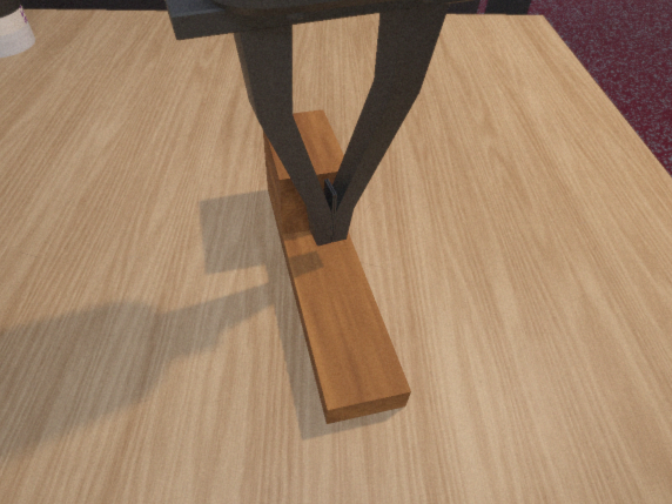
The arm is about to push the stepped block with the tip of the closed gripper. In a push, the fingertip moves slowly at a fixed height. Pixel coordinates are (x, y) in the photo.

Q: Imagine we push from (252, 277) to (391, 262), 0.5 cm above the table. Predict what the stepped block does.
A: It slides, and turns counterclockwise by about 50° (seen from above).
